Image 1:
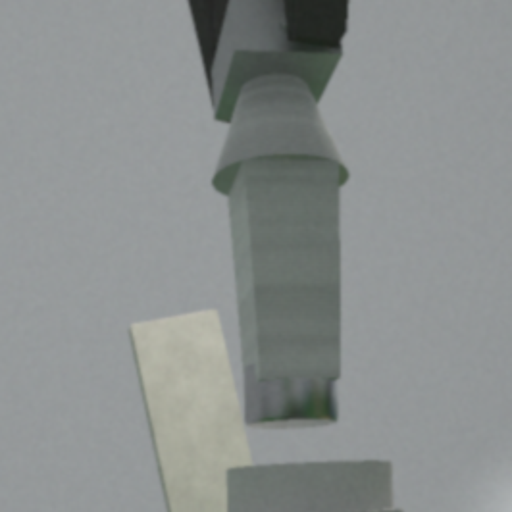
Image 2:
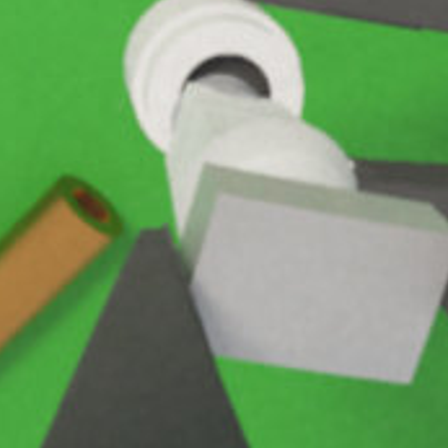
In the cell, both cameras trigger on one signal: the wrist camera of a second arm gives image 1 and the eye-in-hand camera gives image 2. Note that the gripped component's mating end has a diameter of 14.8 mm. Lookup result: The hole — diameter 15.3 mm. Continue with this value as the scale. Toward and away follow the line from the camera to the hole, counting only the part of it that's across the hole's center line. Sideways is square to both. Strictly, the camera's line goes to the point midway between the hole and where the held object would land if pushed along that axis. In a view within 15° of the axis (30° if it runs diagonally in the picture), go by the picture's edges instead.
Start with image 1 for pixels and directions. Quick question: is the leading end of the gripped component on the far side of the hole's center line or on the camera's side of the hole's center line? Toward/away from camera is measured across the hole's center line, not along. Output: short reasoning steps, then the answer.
Image 1: tip at (291, 424), hole at (309, 466)
Image 2: tip at (216, 119), hole at (225, 98)
Let g be the gap along the axis, d the offset away from image 1's camera, and s the offset to the right in image 1
s ≈ -2.5 mm
In image 1 it looks 6.7 mm out along the axis: 1.0 g - 0.05 d = 6.7
In image 2 it looks 2.1 mm out along the axis: 0.31 g - 0.82 d - 0.48 s = 2.1
Solving: g = 6.8 mm, d = 1.5 mm
Answer: far side
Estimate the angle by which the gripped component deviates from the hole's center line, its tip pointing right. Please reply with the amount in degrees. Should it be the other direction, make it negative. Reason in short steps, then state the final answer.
Tip at (291, 424)
50 mm back along its center line: (277, 128)
If it were straight, that would be at (277, 128)
The difference has a component of 0.0 px right
At about 5.84 px/mm, that's 0.0 / 5.84 = 0.0 mm
Its rear end leans asin(0.0 / 50) = 0° that way
Answer: 0
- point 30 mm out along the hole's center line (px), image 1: (301, 277)
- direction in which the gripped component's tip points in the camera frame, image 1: [0.00, 0.95, -0.31]
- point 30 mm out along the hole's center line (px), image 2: (261, 153)
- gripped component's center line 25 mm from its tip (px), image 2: (245, 169)
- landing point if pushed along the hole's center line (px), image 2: (210, 107)
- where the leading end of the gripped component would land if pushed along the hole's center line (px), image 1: (293, 467)
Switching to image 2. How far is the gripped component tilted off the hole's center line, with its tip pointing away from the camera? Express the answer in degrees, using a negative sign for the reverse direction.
0
